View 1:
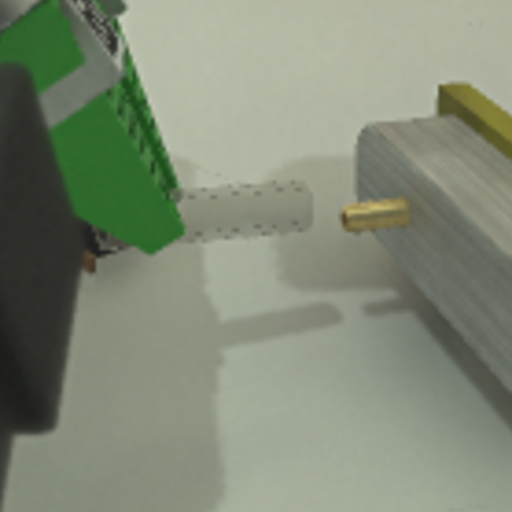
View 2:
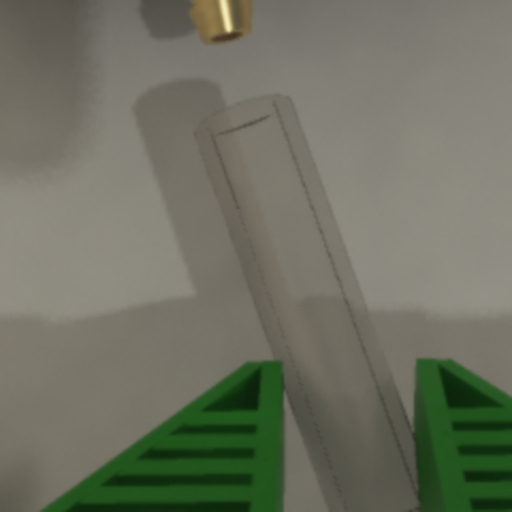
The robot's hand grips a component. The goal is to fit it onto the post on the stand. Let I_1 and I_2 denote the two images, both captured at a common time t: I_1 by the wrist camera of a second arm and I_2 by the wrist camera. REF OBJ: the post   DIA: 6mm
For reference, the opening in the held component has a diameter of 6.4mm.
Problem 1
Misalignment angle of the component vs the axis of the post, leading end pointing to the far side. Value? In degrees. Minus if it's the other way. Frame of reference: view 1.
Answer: +9.0

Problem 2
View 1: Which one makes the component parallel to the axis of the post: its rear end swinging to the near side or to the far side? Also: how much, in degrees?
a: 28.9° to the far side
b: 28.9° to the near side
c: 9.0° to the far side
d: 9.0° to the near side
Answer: c

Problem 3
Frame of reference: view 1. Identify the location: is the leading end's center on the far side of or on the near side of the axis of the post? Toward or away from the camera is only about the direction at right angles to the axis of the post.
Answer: Near side
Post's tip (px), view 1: [344, 219]
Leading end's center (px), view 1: [303, 205]
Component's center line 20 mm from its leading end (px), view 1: [202, 214]
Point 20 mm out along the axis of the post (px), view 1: [240, 233]
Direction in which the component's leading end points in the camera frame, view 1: [0.89, -0.04, 0.46]
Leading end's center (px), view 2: [241, 115]
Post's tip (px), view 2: [227, 37]
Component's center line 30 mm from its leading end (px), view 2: [355, 428]
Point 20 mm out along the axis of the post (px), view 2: [273, 248]
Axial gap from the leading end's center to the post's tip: 8.0 mm
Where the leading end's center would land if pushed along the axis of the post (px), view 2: [222, 28]
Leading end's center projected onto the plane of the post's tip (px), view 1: [343, 200]

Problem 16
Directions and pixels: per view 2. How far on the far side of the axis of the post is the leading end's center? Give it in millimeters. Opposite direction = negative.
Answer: -3.8

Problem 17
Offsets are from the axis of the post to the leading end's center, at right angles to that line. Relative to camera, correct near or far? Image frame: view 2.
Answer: Far
